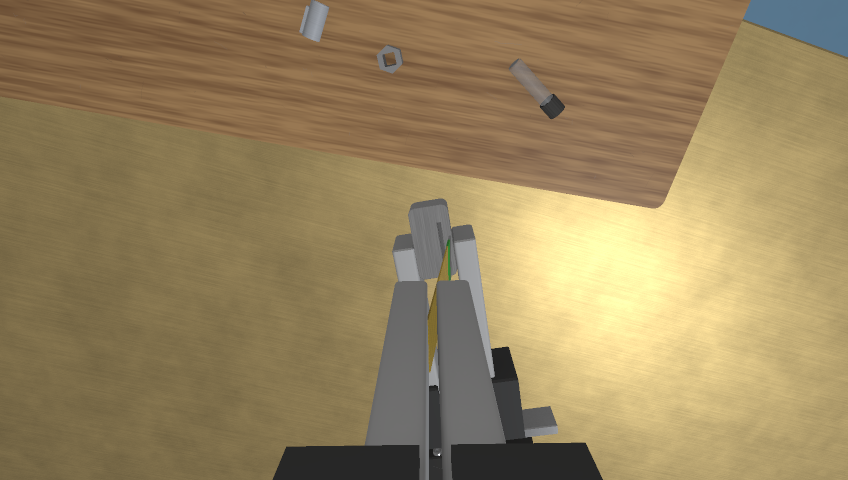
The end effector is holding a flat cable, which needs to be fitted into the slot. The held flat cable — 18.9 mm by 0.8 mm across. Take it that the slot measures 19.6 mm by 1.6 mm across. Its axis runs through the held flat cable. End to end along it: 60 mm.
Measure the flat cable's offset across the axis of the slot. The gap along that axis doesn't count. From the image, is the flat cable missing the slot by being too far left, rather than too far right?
No
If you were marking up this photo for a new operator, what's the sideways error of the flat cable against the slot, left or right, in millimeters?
Right, 3.2 mm
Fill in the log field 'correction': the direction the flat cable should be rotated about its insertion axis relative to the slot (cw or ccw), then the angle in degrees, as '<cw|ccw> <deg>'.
ccw 8
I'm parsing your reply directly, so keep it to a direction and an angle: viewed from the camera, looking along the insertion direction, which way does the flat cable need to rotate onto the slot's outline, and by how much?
counterclockwise 8°
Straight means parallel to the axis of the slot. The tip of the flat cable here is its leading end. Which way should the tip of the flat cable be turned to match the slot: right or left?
Left
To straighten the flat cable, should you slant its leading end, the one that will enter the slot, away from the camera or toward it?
away
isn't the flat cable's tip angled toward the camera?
yes
